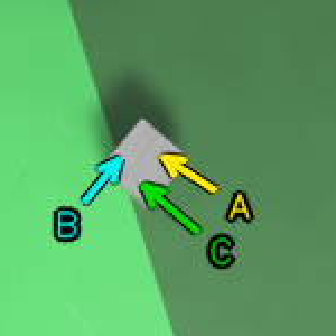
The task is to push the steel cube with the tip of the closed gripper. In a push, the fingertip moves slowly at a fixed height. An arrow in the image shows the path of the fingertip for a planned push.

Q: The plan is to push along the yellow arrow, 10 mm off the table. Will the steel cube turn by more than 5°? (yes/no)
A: yes
